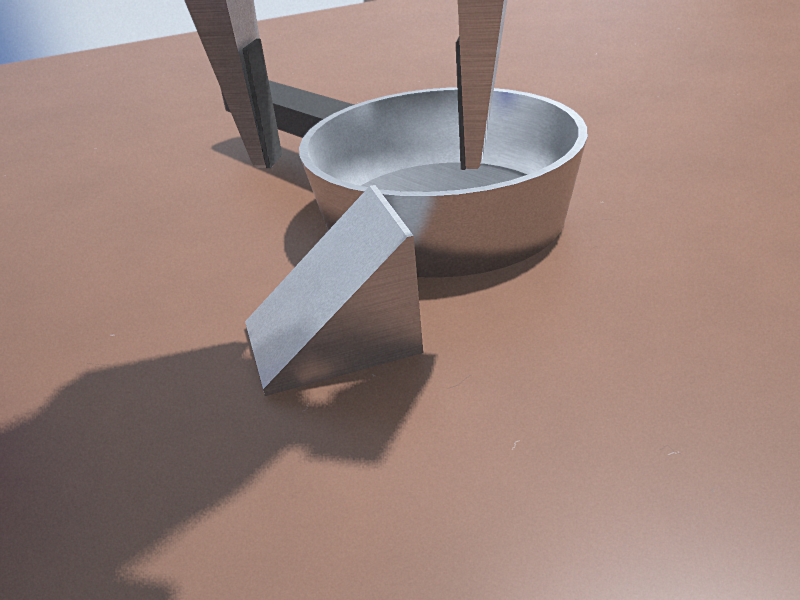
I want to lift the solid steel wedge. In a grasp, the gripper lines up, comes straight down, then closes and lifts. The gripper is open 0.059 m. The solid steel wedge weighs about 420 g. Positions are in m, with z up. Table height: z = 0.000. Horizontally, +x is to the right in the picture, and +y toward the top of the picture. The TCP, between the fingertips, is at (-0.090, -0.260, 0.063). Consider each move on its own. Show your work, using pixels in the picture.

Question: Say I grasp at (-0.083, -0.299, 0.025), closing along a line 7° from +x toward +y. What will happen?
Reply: Open fingertips: (301, 350) and (502, 321)
Their height above the table: 0.025 m
Way in: clear.
Between the pads: nothing. They close 0.013 m to the side of it.
Answer: The fingers miss it, and close on air.

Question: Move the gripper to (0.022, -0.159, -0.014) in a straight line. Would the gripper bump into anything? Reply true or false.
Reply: Path of the gripper's tip: (367, 162) to (628, 211)
Height above the table: 0.063 m to -0.014 m
After 0.130 m, a finger hits the pan at (515, 197).
Answer: true
